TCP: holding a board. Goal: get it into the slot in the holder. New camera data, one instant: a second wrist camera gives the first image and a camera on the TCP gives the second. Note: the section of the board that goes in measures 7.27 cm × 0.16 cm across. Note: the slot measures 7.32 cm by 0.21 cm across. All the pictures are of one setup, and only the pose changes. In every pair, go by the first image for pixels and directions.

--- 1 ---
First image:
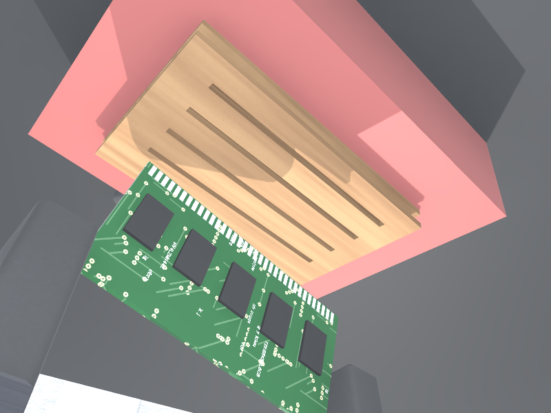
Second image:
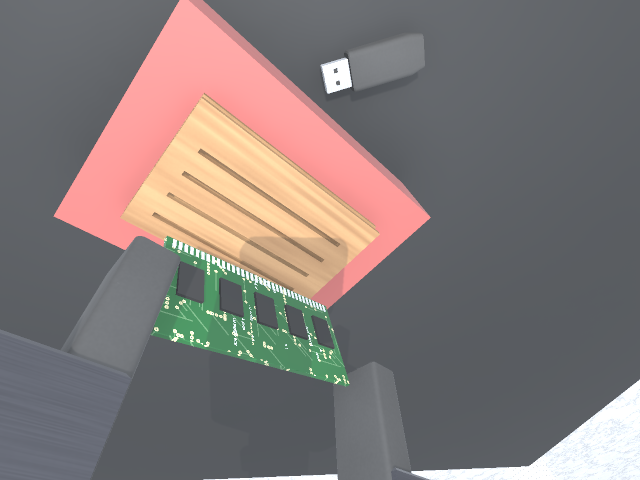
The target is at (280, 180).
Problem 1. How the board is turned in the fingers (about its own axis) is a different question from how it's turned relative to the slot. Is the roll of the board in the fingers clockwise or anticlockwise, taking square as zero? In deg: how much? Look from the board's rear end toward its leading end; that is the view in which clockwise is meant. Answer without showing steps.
0°
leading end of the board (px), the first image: (251, 247)

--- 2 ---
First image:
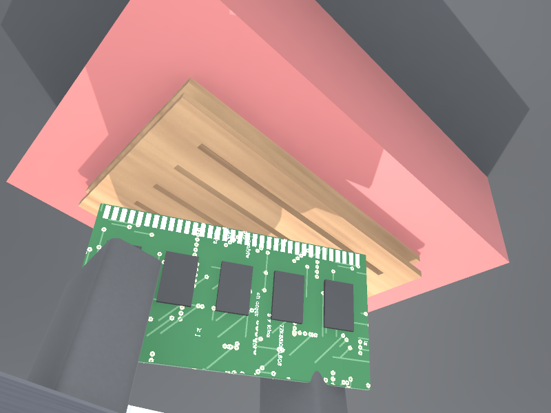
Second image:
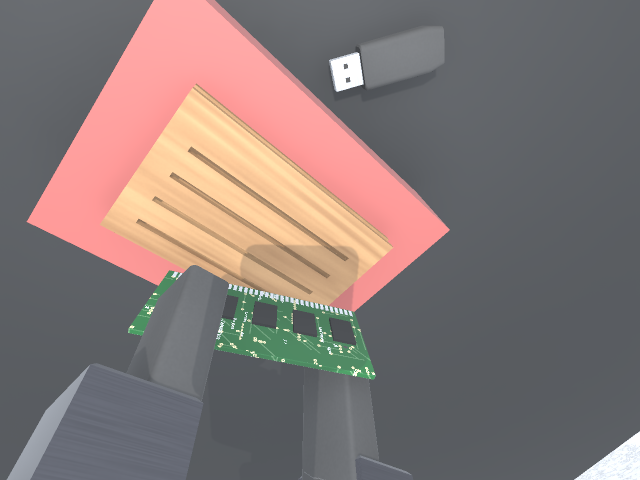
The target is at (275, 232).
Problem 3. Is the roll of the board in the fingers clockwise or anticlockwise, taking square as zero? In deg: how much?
anticlockwise, 24°
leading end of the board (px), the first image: (241, 231)

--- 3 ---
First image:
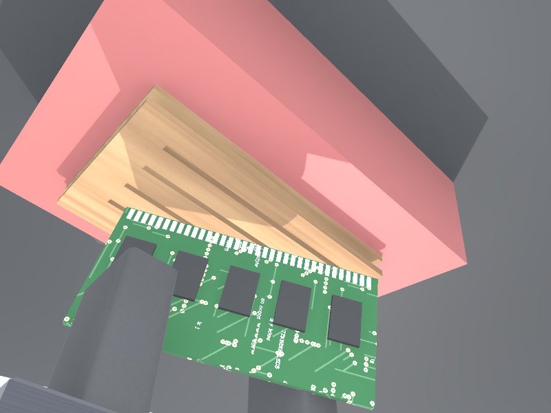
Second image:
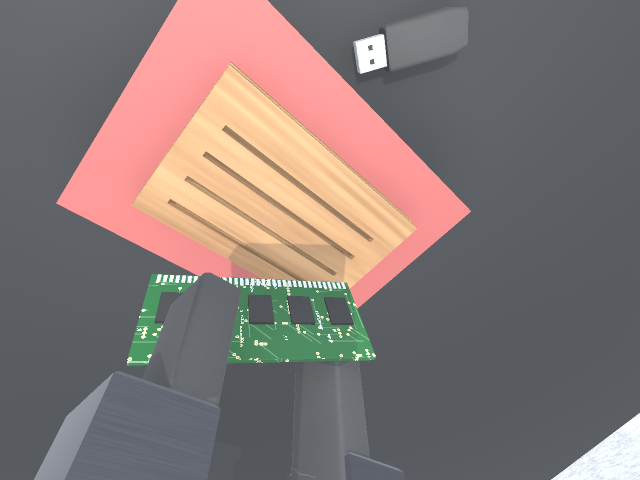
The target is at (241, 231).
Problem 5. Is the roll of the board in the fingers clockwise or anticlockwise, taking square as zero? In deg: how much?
anticlockwise, 30°
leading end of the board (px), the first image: (253, 244)

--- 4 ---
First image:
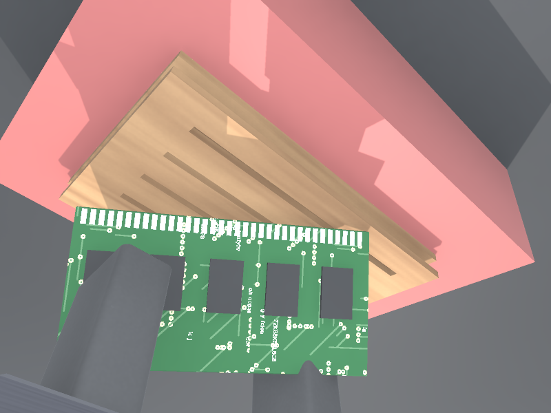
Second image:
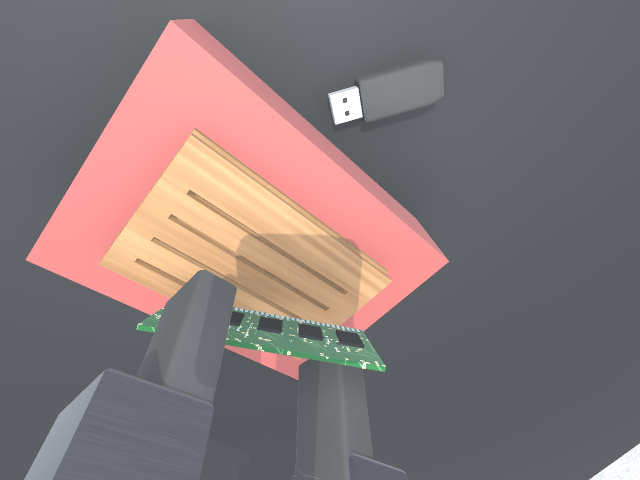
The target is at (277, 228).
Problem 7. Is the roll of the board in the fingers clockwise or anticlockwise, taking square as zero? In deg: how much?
anticlockwise, 24°
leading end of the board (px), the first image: (230, 220)

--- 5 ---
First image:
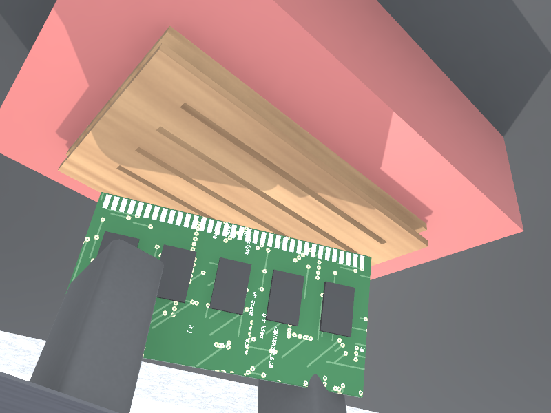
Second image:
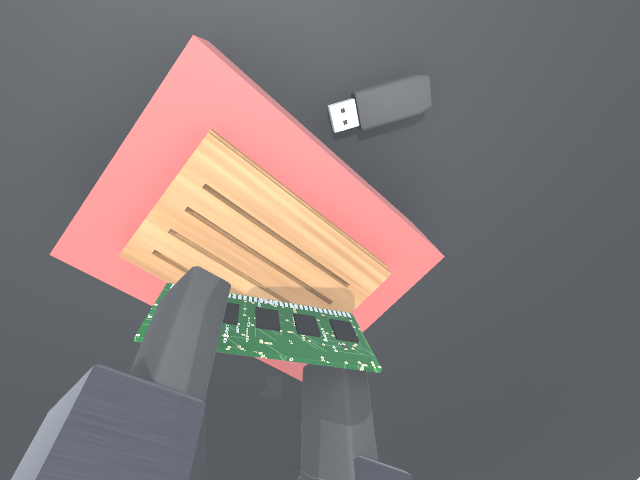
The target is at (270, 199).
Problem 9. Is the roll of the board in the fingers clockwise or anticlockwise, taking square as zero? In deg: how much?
anticlockwise, 24°
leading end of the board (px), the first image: (242, 226)

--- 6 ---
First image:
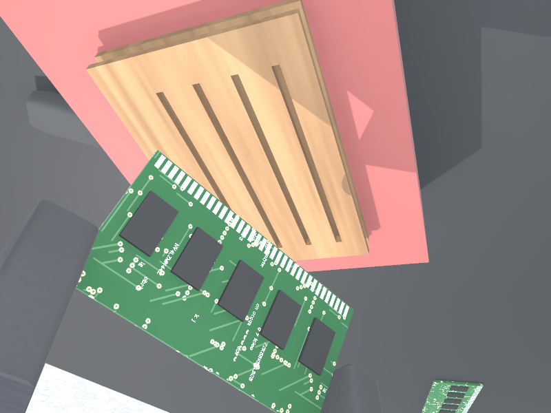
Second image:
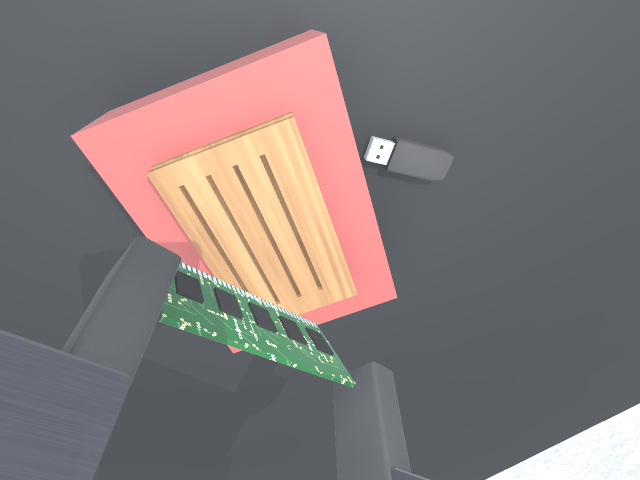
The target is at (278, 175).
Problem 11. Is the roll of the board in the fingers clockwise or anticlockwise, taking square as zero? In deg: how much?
anticlockwise, 1°
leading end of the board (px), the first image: (265, 238)
